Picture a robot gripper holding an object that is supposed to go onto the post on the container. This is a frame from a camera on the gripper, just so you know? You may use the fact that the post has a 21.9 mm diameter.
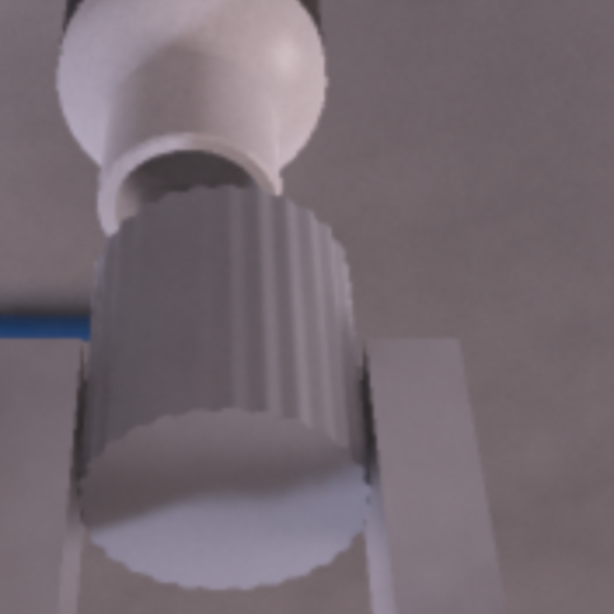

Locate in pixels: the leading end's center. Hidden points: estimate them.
[221, 284]

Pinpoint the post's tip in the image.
[189, 210]

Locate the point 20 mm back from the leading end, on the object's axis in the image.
[222, 415]

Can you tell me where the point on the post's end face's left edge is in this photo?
[101, 209]

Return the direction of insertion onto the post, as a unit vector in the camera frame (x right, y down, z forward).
[0.00, -0.73, 0.68]

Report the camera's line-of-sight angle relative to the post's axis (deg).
40

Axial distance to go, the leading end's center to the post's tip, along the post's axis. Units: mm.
11.8 mm

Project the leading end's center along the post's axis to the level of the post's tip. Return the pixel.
[221, 217]

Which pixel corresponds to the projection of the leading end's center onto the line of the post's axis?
[188, 277]

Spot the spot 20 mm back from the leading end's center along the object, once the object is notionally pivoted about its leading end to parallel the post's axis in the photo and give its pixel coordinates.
[222, 415]

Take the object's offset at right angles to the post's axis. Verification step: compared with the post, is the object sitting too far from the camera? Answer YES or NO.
YES
